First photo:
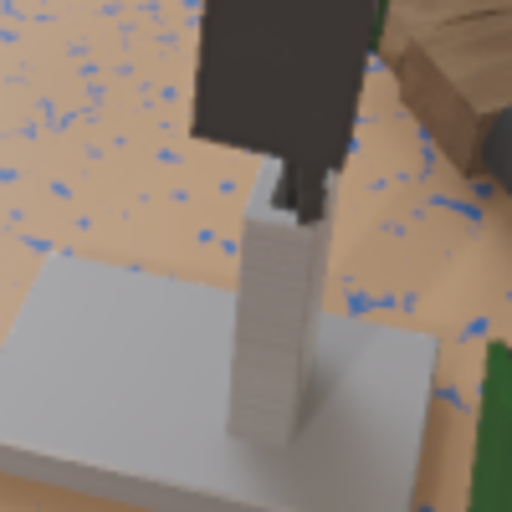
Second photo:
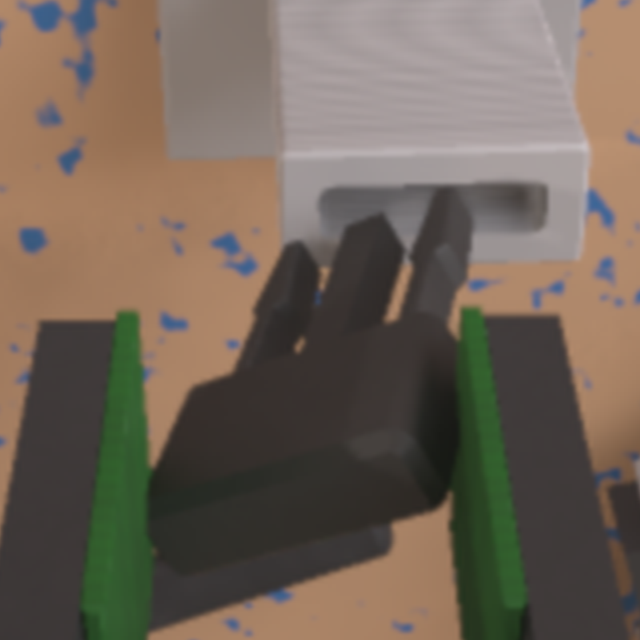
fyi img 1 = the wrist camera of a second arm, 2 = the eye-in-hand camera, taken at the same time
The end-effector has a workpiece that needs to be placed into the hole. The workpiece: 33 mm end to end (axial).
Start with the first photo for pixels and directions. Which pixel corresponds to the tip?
[296, 181]

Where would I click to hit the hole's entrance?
[296, 171]

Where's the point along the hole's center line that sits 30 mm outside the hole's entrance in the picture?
[314, 15]

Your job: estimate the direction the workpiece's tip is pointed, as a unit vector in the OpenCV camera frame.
[0.03, 0.57, 0.82]

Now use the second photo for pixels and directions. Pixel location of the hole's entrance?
[433, 210]

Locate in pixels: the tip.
[377, 234]

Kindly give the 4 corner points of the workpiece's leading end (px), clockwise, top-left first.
[283, 244], [452, 183], [476, 224], [306, 282]

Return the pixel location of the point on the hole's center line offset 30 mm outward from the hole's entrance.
[479, 463]

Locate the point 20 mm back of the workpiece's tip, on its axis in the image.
[324, 390]

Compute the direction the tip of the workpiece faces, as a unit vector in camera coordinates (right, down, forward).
[0.23, -0.48, 0.85]

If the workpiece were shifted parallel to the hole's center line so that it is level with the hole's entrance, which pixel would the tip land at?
[375, 219]

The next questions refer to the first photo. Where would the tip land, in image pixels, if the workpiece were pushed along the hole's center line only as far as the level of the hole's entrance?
[295, 191]

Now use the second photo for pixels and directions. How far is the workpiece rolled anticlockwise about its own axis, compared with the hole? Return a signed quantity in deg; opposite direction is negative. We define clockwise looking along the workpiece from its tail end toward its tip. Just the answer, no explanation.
+29.5

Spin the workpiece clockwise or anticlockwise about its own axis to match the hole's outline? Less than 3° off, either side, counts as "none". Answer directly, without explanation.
Clockwise

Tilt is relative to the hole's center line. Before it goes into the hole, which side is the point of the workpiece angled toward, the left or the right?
It's angled toward the right.

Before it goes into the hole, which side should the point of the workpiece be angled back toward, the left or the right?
It should be angled back toward the left.

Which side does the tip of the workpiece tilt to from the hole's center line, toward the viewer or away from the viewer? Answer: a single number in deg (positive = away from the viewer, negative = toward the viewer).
+2.7

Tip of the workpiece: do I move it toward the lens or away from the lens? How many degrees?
Toward the lens, 2.7°

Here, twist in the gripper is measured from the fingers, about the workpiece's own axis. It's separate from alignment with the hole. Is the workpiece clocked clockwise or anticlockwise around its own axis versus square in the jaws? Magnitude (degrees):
29.5° anticlockwise
